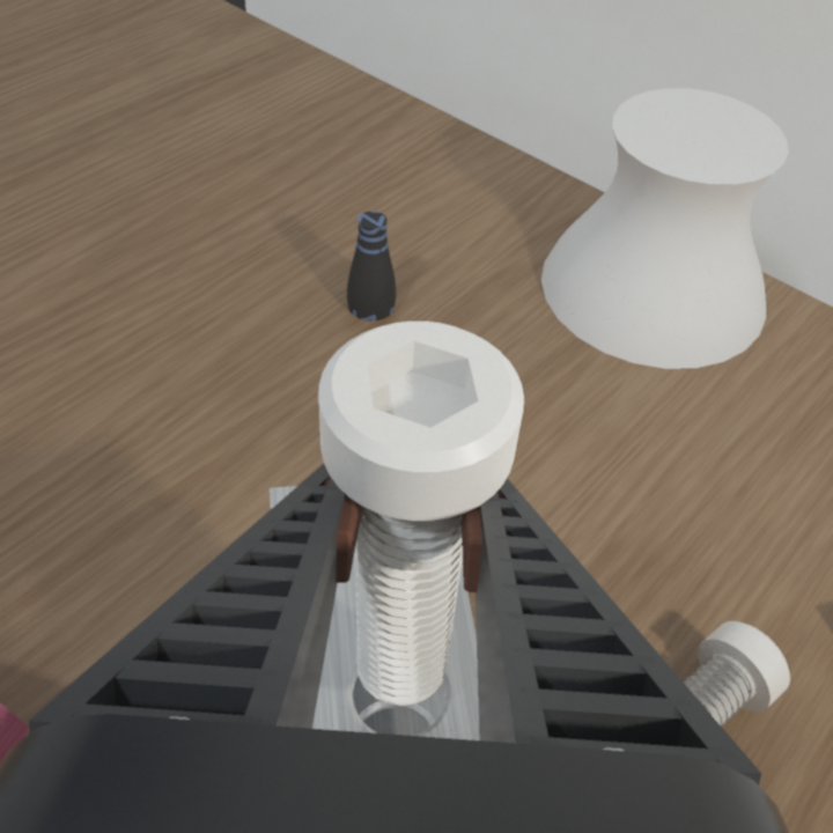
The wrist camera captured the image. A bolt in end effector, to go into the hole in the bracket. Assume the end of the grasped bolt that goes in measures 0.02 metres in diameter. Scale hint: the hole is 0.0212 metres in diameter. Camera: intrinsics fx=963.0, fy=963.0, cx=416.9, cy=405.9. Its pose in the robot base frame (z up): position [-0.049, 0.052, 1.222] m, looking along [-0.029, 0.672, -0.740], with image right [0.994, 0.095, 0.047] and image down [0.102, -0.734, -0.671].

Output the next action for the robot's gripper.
It's lined up and straight, so slide it straight in.
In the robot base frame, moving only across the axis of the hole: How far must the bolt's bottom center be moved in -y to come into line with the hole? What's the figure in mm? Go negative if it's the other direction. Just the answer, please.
0.2
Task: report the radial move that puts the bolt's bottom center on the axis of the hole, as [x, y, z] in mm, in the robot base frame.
[-0.1, -0.2, 0.0]
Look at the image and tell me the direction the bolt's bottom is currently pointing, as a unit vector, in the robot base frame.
[0.00, 0.00, -1.00]
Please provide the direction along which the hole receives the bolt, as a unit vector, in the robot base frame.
[0.00, 0.00, -1.00]
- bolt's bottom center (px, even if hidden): x=401, y=664
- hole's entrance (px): x=399, y=690
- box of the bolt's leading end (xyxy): [360, 627, 443, 703]
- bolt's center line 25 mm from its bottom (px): x=406, y=604
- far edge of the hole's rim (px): x=402, y=648
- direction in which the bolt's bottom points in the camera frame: [-0.05, 0.67, 0.74]
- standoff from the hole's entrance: 12.3 mm
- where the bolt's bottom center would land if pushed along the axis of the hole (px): x=399, y=690
